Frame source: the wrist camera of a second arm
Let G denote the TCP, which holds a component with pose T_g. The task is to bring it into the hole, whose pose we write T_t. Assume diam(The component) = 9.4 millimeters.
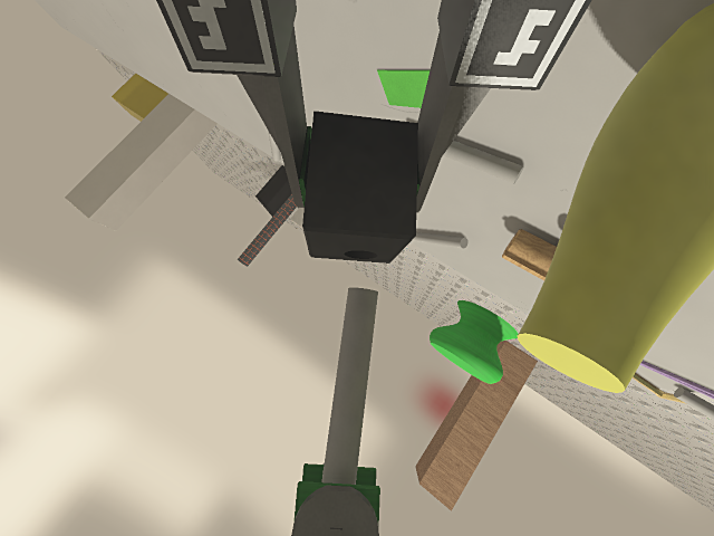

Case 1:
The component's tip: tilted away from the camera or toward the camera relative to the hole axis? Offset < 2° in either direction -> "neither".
neither
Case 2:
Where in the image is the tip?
[363, 290]
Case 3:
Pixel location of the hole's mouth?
[360, 255]
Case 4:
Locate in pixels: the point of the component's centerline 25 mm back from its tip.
[352, 374]
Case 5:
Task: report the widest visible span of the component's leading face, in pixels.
30 px
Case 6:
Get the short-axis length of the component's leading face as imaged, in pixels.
4 px
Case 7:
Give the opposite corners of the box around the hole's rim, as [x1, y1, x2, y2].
[344, 250, 377, 258]
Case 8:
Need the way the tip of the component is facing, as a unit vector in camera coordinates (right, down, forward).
[0.13, -0.97, 0.19]
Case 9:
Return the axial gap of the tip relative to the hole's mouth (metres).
0.0112 m
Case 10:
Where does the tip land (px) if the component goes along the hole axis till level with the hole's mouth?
[365, 255]
